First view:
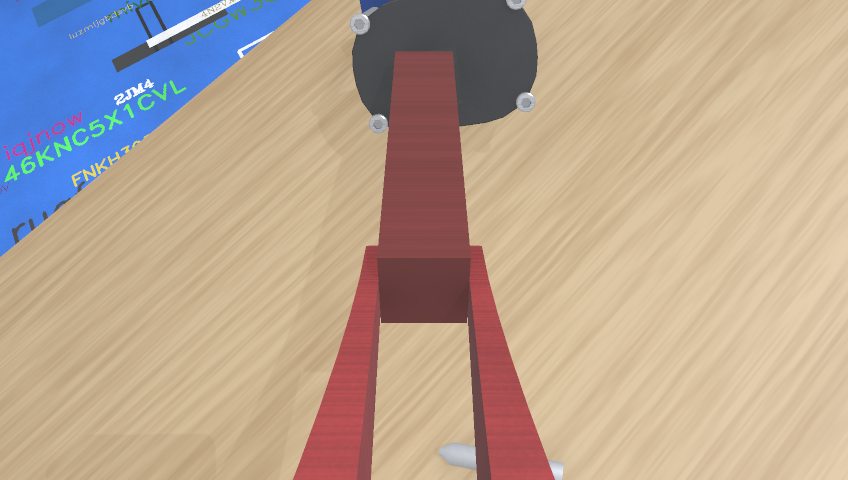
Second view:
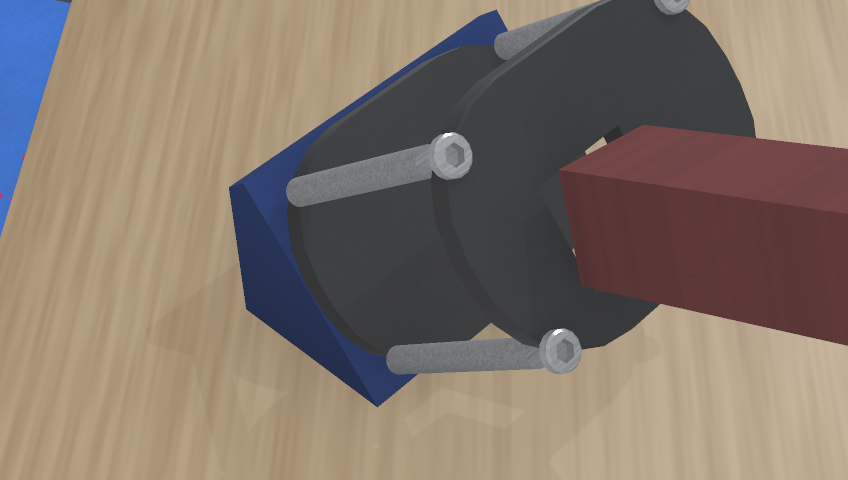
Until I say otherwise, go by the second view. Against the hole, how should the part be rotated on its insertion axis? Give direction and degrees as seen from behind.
Anticlockwise 9.1°
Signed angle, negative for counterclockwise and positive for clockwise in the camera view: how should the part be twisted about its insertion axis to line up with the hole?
-9.1°
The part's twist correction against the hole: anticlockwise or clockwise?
The twist correction is anticlockwise.
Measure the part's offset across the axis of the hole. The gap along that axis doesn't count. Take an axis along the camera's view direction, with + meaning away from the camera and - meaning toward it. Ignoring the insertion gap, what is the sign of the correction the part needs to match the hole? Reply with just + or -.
+
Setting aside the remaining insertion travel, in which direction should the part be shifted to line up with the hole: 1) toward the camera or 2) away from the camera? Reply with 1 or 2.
2
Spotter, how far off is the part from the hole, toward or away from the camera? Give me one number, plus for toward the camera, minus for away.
+2.7 mm
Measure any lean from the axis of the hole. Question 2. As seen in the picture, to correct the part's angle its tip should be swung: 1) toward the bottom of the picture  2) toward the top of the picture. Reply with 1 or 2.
1
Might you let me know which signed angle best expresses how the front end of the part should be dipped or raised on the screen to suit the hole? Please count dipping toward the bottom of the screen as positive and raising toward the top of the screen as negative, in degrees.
+14.1°
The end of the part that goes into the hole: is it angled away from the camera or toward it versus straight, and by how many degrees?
Toward the camera, 6.2°
